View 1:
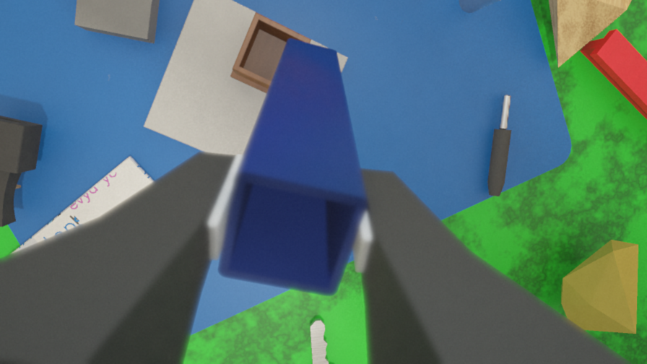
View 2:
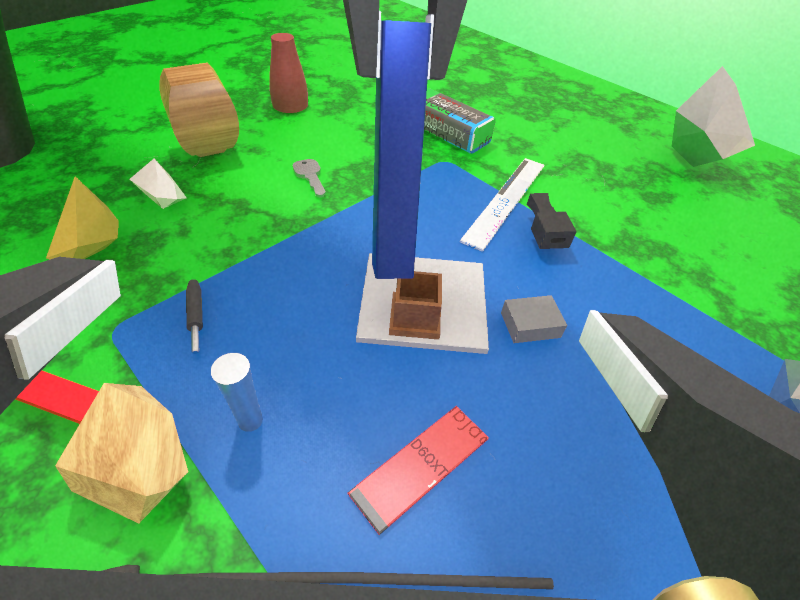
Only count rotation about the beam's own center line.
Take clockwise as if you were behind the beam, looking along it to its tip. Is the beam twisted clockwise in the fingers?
yes
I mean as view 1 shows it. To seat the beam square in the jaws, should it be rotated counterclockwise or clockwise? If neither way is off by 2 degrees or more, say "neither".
counterclockwise
